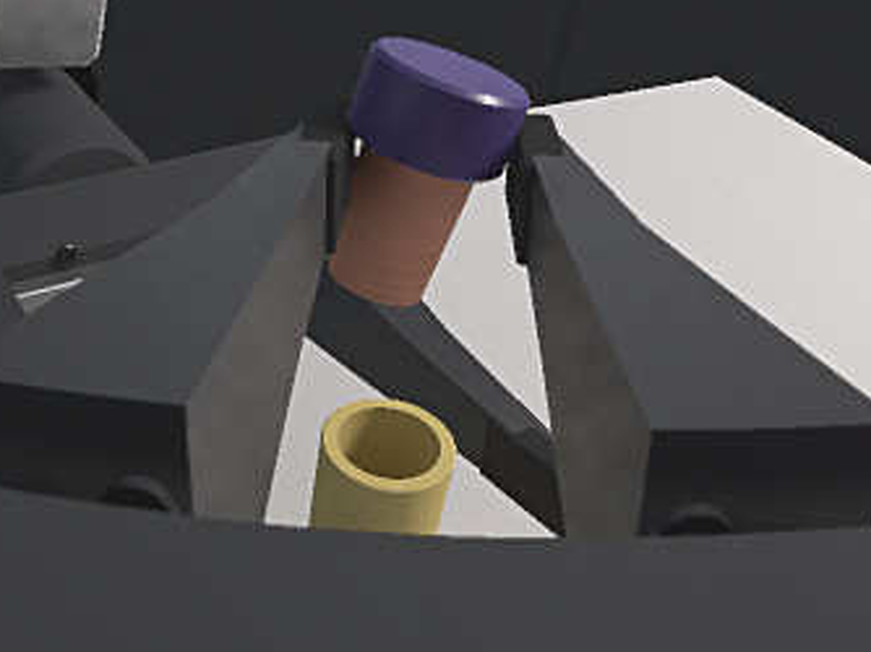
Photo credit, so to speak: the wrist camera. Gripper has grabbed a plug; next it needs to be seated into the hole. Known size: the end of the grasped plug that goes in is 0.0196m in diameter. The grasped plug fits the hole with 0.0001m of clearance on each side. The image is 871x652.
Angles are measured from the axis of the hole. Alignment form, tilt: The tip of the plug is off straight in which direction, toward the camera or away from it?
The tip is off straight by 11° toward the camera.
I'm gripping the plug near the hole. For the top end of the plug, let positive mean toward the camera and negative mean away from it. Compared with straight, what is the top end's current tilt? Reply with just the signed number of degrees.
-11
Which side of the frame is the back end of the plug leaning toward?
Right
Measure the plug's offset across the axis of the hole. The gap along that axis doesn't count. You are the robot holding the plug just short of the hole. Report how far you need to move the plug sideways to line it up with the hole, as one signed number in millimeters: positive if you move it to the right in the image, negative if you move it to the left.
+7.7 mm
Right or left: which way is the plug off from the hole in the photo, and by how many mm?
Left, 7.7 mm
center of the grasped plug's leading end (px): (375, 280)
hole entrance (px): (389, 442)
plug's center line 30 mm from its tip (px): (433, 121)
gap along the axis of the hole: 35.3 mm
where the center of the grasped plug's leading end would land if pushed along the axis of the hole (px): (349, 428)
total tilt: 14°
